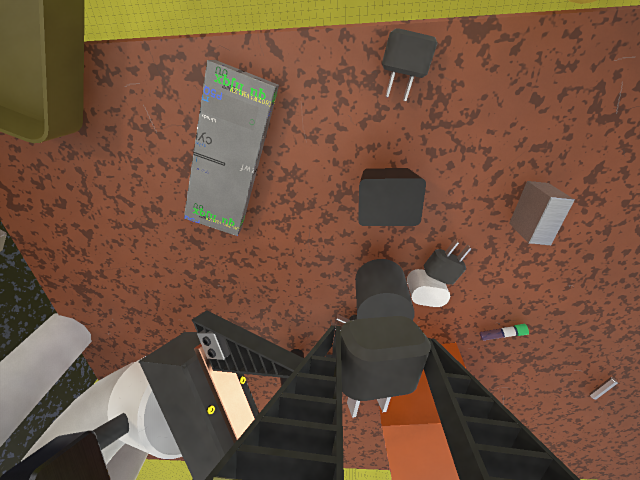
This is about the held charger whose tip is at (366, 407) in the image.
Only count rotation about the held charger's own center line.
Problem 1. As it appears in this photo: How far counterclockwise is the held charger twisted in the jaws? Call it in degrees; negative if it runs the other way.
18
